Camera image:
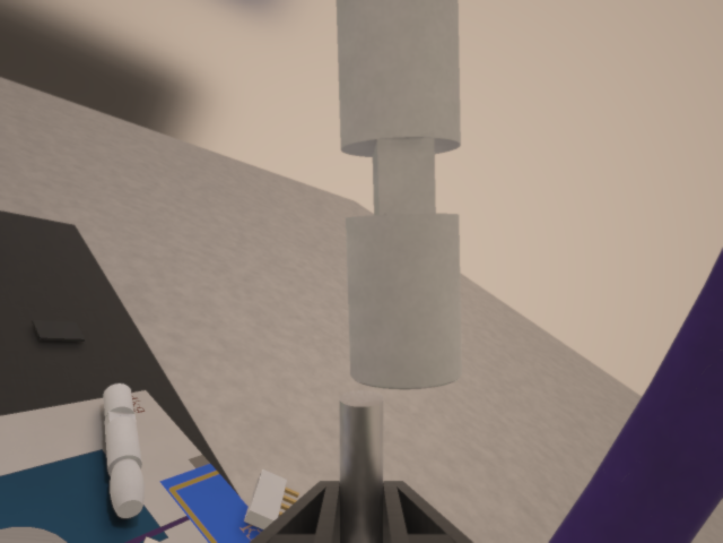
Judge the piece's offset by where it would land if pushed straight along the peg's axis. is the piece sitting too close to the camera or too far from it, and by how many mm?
too close to the camera, 7.7 mm

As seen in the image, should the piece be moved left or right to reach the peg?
Left

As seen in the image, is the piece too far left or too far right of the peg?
Too far right

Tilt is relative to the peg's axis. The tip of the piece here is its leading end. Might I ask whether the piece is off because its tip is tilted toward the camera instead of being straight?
Yes

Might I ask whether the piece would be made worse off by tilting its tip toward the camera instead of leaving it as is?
Yes

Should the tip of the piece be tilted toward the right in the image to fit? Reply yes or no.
no

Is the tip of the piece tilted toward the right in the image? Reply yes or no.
yes

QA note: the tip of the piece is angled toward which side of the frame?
Right
